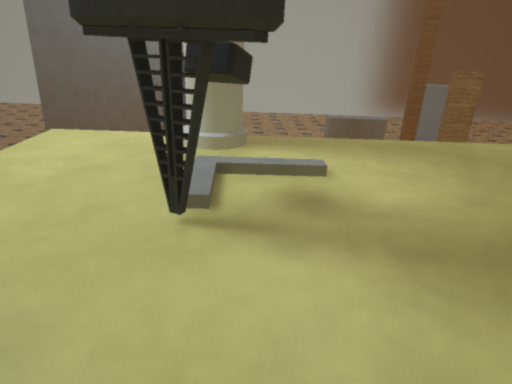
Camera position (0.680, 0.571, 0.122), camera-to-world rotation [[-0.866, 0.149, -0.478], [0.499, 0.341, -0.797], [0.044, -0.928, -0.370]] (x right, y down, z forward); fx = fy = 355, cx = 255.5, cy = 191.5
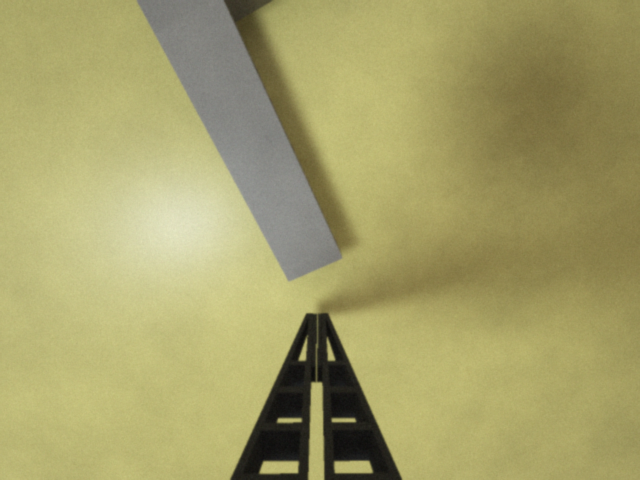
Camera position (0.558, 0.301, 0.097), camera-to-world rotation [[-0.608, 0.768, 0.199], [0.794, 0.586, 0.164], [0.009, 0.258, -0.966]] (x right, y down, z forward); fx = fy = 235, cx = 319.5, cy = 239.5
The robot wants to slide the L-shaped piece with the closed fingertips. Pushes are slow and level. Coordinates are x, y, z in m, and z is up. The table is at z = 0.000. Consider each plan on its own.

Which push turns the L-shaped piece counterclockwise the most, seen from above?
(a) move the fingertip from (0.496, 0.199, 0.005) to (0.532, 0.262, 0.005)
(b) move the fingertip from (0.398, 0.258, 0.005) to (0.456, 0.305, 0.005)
(a)

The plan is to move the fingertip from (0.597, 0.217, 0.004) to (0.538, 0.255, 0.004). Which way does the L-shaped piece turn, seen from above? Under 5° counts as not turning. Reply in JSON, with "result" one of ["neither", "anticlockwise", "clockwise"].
{"result": "neither"}

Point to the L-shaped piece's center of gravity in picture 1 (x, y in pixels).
(239, 171)

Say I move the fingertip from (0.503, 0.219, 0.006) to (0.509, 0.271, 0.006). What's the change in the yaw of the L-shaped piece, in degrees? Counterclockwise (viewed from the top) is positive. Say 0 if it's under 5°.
-15

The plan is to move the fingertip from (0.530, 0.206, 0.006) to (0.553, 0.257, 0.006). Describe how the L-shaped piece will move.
It slides, and turns counterclockwise by about 25° (seen from above).

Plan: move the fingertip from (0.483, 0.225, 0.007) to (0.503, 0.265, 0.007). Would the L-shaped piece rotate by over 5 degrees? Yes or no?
Yes

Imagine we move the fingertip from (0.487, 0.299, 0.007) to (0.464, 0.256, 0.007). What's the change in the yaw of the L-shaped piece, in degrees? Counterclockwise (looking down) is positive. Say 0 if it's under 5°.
19

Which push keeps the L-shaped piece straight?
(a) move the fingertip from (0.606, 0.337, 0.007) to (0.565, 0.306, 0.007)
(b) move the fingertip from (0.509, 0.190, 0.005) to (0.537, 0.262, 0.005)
(a)

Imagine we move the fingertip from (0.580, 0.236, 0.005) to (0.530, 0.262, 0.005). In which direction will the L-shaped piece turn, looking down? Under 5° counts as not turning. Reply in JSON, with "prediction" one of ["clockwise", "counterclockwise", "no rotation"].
{"prediction": "no rotation"}

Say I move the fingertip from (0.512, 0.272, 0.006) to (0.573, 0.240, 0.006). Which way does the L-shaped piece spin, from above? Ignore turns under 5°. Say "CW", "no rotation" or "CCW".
no rotation

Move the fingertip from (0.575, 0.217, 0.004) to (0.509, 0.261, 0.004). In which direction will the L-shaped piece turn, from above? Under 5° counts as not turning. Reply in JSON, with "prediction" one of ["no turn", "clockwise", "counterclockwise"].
{"prediction": "clockwise"}

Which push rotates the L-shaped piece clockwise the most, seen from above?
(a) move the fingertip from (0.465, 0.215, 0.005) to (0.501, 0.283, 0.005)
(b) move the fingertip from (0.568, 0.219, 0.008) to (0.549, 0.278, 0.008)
(a)

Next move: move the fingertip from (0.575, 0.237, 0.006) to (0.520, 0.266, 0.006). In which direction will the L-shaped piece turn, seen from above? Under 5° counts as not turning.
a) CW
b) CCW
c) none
c
